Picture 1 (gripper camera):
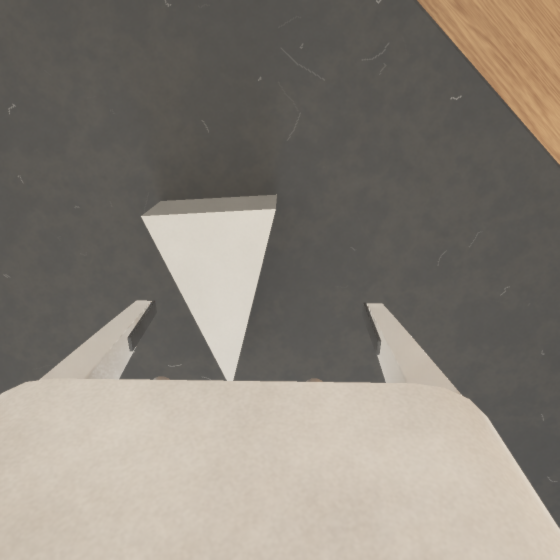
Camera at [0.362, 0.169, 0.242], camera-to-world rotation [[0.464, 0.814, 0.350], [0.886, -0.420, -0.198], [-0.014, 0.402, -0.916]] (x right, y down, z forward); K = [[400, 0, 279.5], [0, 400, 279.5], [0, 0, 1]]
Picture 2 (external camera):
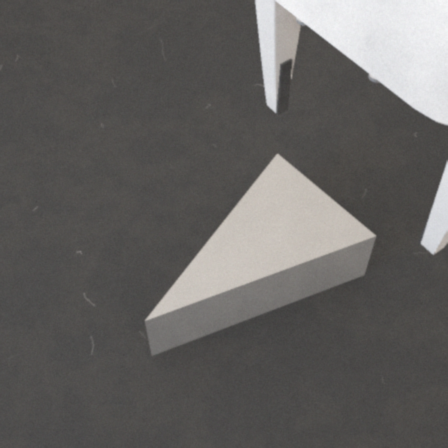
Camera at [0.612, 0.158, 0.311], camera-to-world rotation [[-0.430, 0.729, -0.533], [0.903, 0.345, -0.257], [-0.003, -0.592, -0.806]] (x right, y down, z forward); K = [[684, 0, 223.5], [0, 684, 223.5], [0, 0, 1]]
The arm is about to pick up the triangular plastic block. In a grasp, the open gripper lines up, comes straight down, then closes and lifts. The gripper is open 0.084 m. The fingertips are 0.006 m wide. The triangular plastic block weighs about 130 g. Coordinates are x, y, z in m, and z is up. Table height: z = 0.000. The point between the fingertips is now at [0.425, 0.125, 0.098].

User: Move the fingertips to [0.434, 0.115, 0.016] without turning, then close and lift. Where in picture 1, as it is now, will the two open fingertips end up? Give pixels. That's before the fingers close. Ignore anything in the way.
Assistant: [190, 263] and [329, 264]

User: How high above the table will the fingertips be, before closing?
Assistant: 0.016 m

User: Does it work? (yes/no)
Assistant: no
